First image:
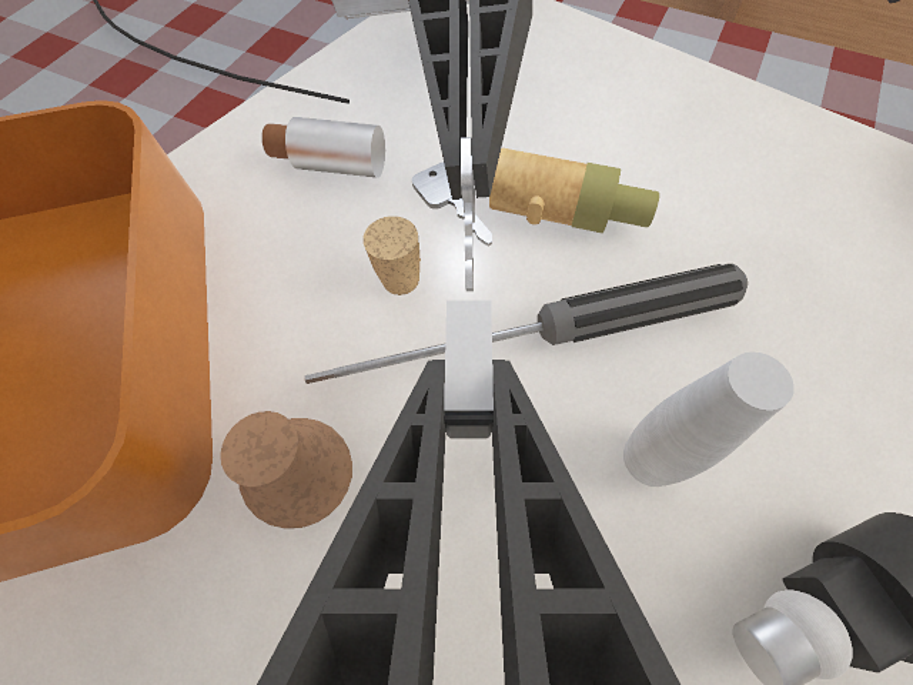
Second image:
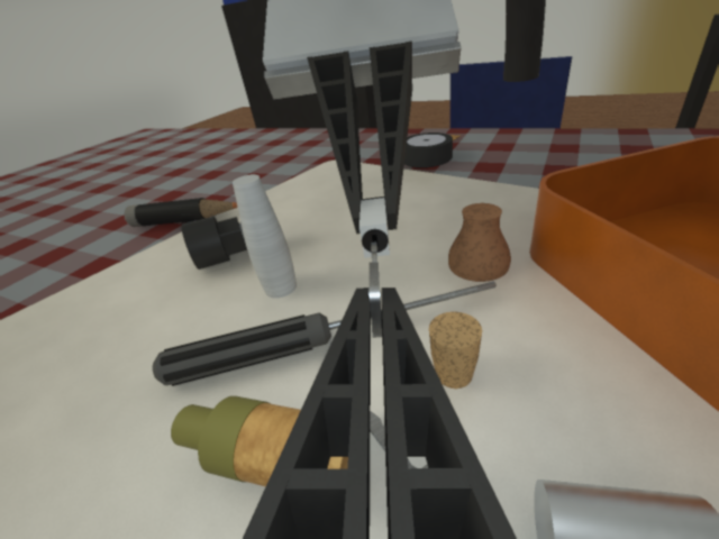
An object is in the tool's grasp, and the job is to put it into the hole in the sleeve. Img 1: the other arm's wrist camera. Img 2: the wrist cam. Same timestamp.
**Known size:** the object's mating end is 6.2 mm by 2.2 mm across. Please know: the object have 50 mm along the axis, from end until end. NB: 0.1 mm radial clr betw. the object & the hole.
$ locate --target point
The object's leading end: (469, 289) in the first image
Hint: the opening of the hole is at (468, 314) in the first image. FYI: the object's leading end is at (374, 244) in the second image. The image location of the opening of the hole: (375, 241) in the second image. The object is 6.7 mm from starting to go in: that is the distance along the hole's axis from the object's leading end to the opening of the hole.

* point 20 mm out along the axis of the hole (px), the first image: (468, 255)
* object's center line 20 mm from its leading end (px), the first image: (468, 232)
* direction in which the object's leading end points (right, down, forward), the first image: [0.01, 0.92, -0.40]
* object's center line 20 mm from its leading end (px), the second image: (374, 268)
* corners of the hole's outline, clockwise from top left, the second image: (371, 234), (376, 234), (378, 247), (373, 247)
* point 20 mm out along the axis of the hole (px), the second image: (375, 264)
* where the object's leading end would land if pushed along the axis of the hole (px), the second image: (374, 237)
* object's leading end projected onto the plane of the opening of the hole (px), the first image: (469, 310)
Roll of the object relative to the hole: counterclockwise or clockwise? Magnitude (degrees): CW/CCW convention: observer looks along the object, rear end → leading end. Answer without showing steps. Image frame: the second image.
3.9° clockwise
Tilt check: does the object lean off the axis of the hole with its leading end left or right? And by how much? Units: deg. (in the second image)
0.5° left
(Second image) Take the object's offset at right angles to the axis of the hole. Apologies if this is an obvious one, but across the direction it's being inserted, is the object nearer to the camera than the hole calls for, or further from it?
nearer
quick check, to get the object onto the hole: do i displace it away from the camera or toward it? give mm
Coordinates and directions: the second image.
away from the camera, 2.0 mm
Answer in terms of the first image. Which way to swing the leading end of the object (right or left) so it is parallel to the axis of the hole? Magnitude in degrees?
0.5° left
